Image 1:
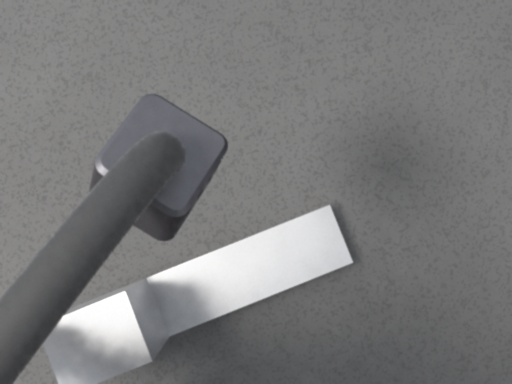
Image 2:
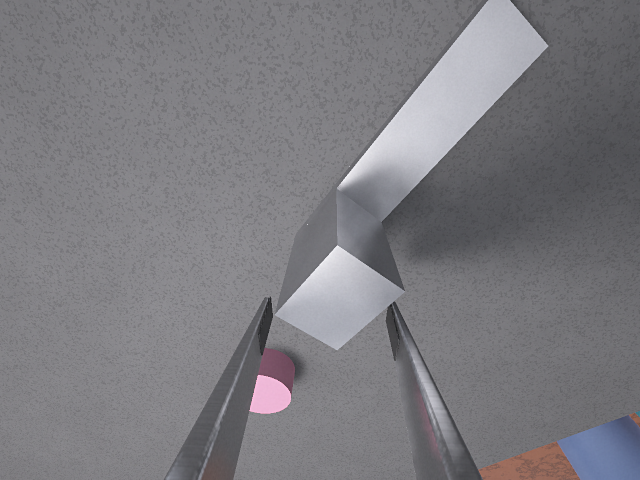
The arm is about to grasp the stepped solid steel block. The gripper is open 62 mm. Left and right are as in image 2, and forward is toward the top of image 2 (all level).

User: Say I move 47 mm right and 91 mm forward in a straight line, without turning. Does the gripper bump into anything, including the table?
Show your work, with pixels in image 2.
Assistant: Path of the gripper's tip: (329, 308) to (457, 130)
Height above the table: 46 mm to 46 mm
After 18 mm, a finger hits the stepped solid steel block at (284, 275).
Answer: Yes
